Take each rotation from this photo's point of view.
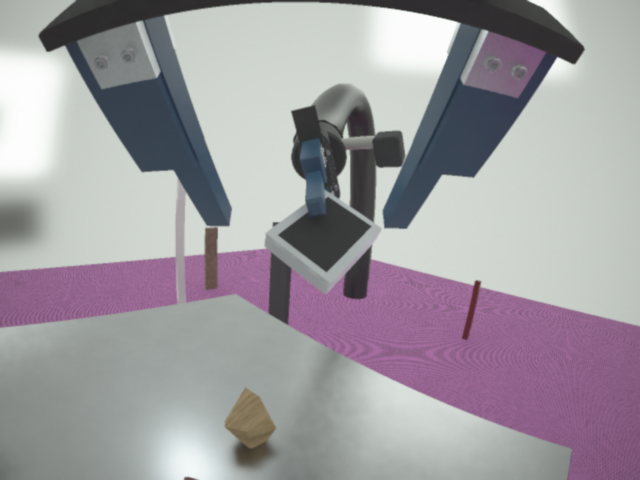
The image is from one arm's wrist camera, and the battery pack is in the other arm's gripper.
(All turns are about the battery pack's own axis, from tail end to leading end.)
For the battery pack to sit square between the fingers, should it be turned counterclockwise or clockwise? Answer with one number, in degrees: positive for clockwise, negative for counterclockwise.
-31
